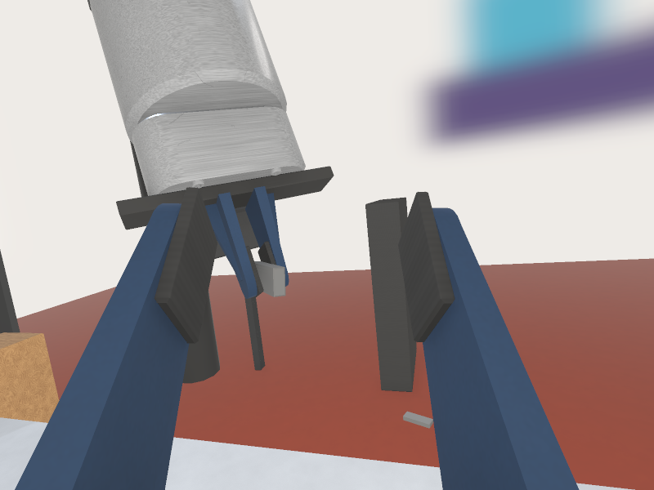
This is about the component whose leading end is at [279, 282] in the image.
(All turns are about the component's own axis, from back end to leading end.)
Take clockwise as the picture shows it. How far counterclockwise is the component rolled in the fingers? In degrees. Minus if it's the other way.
-11.3
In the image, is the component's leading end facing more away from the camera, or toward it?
toward
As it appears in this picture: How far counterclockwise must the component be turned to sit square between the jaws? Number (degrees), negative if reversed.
11.3
